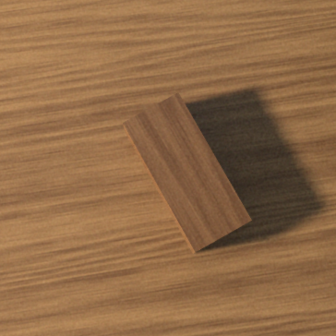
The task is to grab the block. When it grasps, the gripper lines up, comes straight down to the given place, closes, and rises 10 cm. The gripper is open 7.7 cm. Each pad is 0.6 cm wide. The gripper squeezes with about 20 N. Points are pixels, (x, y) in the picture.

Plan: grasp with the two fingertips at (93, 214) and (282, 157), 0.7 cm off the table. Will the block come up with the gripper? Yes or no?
Yes
